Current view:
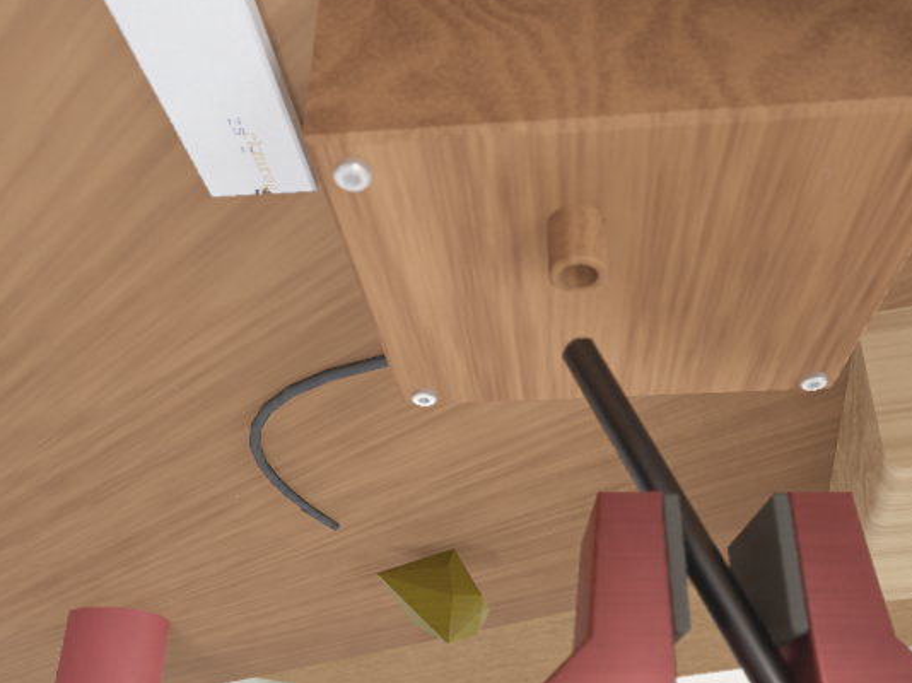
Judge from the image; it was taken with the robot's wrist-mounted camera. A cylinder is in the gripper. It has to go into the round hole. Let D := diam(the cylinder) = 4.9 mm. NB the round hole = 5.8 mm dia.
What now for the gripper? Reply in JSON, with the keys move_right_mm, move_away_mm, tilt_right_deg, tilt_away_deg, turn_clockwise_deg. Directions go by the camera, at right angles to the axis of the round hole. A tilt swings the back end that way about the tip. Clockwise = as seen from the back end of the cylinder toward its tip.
{"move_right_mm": 1.0, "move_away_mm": -1.4, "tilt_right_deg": -24, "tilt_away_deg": -2, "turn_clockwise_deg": 0}
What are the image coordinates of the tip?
(574, 344)
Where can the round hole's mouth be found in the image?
(578, 276)
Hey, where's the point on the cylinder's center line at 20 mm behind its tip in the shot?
(644, 462)
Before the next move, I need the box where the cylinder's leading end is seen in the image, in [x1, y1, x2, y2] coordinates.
[564, 336, 584, 352]
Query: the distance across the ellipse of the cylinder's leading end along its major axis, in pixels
23 px
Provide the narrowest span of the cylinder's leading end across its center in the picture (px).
11 px
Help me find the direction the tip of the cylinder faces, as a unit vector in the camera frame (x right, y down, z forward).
[-0.41, -0.82, 0.40]
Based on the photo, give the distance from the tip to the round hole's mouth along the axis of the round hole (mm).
10.4 mm
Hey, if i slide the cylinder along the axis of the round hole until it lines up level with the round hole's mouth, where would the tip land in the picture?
(571, 283)
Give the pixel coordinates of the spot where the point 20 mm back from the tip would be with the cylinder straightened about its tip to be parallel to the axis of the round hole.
(581, 476)
